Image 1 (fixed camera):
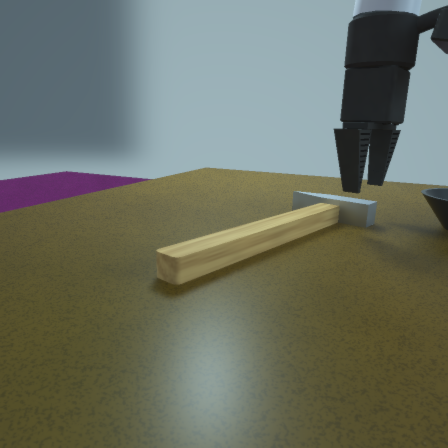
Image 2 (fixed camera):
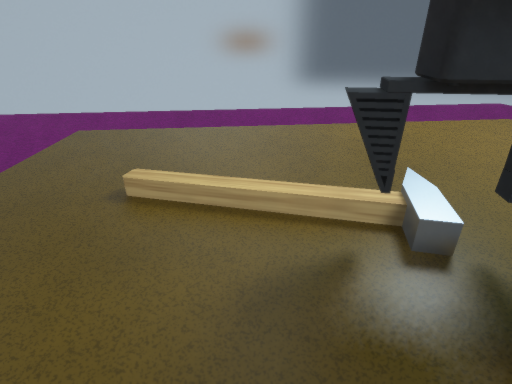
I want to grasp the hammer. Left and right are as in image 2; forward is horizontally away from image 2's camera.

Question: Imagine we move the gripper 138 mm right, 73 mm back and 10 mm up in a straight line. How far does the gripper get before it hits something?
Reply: All the way
